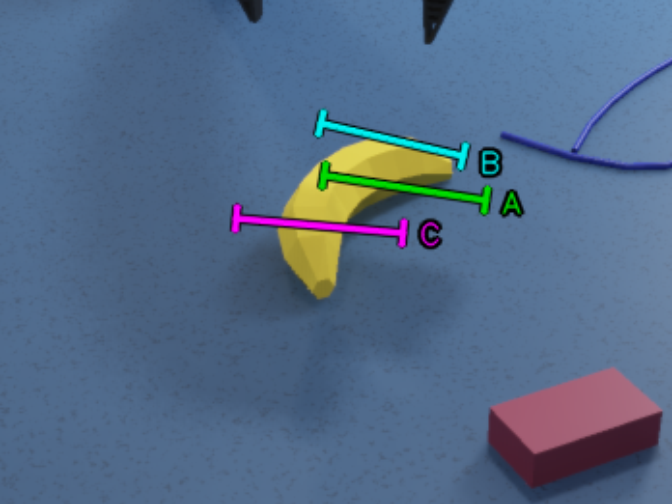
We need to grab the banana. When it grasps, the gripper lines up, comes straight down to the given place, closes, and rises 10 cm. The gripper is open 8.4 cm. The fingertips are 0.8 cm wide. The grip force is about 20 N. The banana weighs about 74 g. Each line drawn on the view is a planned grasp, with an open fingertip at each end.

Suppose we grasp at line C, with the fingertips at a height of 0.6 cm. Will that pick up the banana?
Yes.
